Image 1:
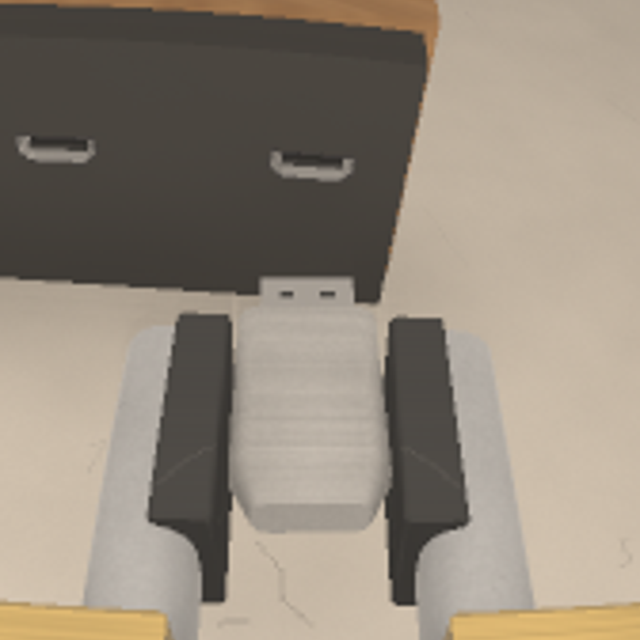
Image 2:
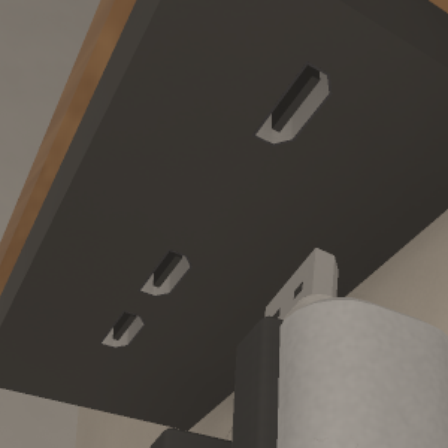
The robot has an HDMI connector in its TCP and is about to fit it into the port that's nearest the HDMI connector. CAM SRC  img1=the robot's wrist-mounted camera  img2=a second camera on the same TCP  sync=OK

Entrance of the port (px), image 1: (311, 166)
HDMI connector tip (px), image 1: (306, 288)
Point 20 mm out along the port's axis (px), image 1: (308, 238)
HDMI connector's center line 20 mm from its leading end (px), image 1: (307, 376)
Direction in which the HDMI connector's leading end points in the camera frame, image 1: [-0.10, -0.65, 0.75]
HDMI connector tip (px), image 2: (304, 283)
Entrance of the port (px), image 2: (295, 109)
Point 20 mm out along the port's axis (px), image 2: (297, 216)
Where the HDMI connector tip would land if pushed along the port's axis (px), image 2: (300, 112)
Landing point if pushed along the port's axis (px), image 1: (311, 170)

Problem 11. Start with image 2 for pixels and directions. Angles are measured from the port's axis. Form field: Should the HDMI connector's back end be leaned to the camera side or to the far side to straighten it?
The back end should be leaned 4° to the far side.

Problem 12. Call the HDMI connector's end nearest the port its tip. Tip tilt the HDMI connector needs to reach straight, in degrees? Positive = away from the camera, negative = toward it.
-4°

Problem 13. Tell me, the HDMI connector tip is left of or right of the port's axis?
Right

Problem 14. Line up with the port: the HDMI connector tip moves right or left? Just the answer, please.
Left

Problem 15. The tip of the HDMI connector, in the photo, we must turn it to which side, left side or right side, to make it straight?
left

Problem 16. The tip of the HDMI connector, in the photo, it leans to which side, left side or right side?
right

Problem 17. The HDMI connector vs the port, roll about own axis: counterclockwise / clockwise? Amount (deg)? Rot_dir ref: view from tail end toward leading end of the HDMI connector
4° counterclockwise

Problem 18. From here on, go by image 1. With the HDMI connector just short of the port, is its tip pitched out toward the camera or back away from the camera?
Back away from the camera

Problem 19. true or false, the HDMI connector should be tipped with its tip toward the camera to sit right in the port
true
